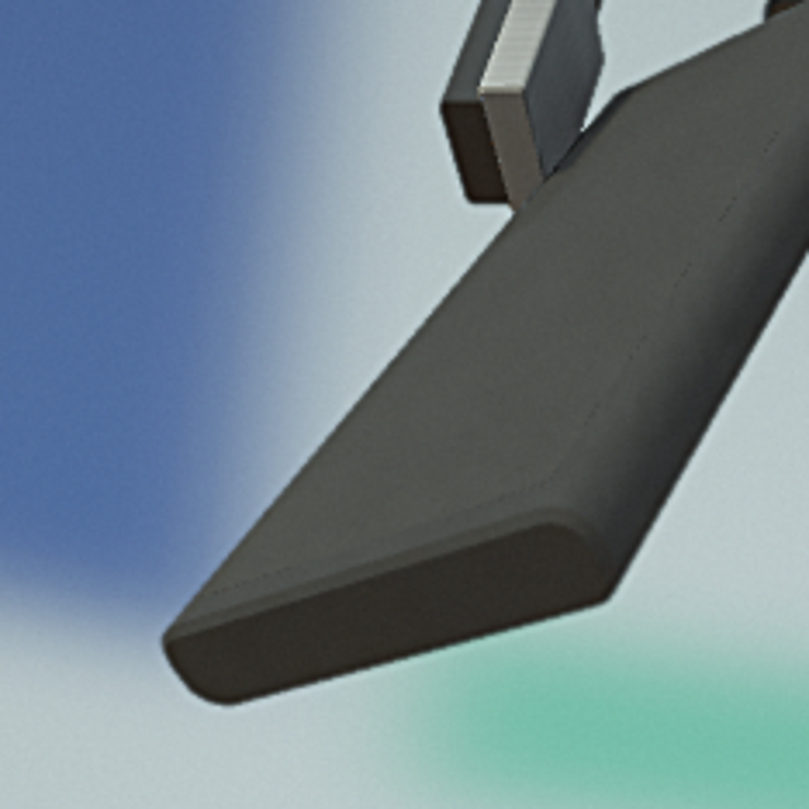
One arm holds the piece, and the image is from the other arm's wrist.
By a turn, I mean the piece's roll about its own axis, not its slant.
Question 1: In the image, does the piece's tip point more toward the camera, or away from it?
toward
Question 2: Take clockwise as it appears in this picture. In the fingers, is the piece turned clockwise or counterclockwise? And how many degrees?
counterclockwise, 22°
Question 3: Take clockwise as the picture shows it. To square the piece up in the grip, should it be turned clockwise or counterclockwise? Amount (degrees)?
clockwise, 22°
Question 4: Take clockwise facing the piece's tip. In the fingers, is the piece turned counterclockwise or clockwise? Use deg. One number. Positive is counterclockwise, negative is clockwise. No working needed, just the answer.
+22
